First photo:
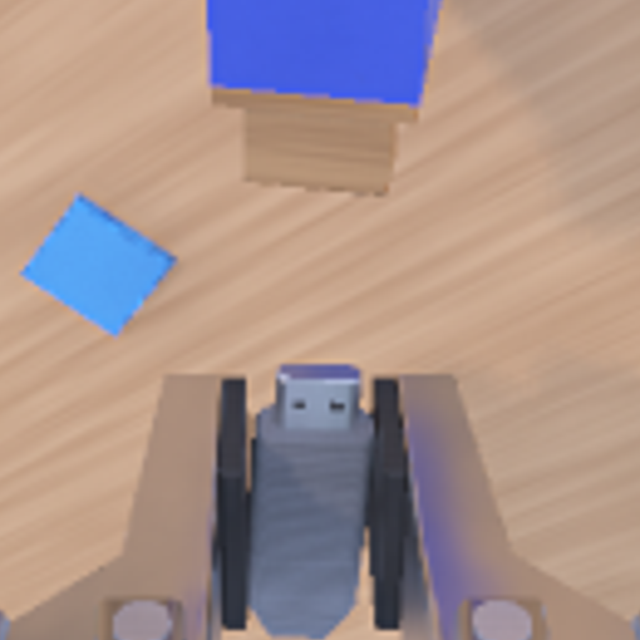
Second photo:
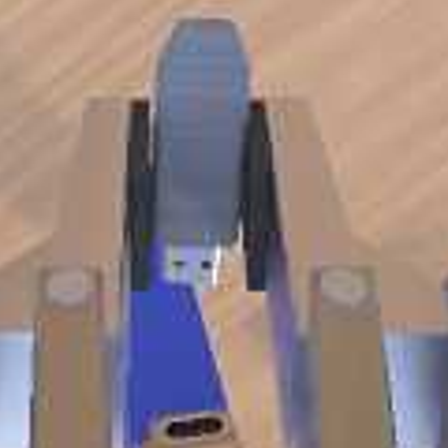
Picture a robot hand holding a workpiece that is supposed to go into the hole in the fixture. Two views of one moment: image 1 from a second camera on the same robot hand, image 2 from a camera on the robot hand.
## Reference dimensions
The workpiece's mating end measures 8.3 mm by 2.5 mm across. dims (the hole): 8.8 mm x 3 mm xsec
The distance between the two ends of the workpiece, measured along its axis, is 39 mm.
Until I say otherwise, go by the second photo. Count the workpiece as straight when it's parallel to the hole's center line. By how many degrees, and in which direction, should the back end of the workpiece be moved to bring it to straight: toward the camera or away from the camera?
5°, toward the camera
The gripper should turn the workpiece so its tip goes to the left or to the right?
So the tip goes to the right.
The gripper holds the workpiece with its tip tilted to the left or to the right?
The tip is tilted to the left.
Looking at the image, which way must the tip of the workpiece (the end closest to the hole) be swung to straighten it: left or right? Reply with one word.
right
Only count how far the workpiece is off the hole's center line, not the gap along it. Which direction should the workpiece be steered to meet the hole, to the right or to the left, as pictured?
It should be steered to the right.
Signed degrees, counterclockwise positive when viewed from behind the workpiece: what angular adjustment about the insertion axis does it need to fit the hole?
+11
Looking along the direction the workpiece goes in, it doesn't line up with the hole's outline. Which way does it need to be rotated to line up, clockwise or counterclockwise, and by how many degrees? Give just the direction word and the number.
counterclockwise 11
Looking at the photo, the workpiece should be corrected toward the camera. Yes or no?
Yes
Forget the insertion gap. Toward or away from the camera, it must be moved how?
Toward the camera
